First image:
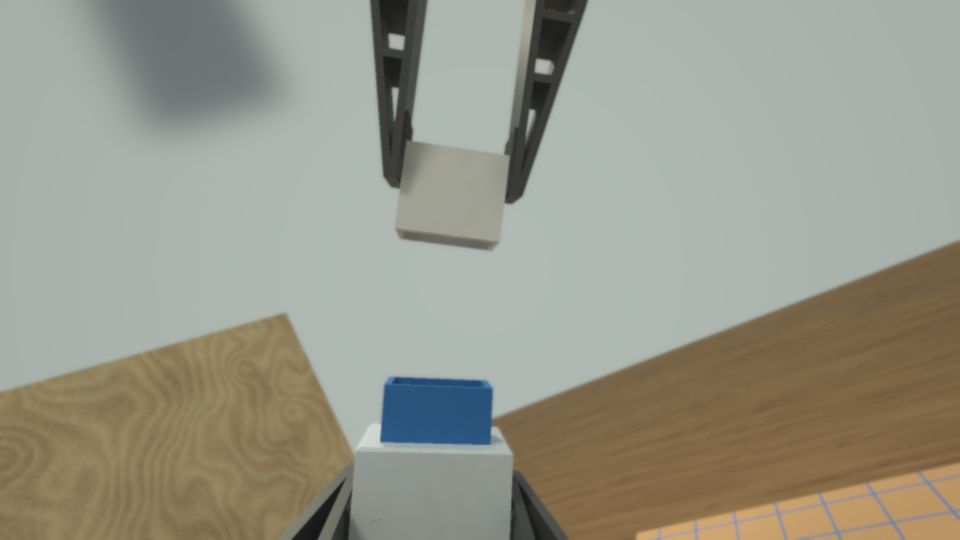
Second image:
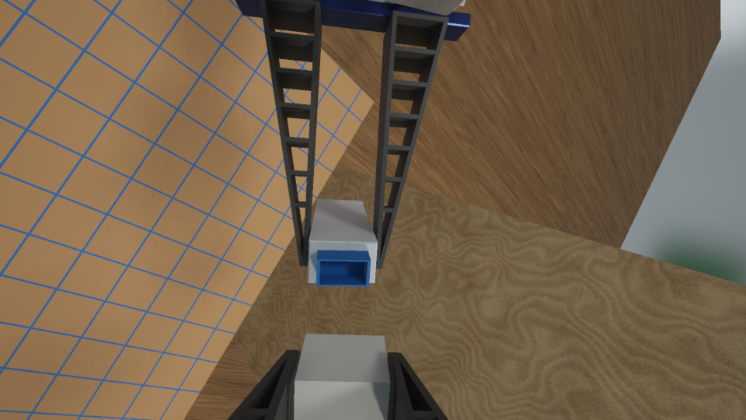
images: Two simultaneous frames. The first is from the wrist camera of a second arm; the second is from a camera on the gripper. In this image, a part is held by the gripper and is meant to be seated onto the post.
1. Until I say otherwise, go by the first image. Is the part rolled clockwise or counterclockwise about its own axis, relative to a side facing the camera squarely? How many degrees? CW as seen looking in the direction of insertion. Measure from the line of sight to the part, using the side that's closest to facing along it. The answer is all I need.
0 deg
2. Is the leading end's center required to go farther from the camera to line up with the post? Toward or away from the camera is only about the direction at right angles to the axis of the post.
No
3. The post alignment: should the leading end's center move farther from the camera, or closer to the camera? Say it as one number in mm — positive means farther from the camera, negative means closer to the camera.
-13.9
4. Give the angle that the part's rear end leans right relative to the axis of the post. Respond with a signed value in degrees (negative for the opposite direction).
4
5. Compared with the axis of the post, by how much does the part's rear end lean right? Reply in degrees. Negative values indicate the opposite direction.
4
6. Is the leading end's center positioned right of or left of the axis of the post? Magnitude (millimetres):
Left, 0.2 mm
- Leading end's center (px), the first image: [446, 241]
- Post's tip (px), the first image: [439, 382]
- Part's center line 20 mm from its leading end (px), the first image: [456, 163]
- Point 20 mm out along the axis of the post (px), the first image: [444, 286]
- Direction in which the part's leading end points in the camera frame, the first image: [-0.11, 0.99, -0.11]
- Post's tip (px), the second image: [343, 273]
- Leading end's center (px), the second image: [344, 354]
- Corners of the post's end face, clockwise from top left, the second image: [316, 259], [370, 260], [369, 286], [315, 286]
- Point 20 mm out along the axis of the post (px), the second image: [345, 296]
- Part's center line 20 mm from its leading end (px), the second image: [341, 402]
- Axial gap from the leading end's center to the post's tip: 32.0 mm
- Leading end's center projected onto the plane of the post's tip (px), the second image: [341, 305]
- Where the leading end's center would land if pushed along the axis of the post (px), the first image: [438, 373]
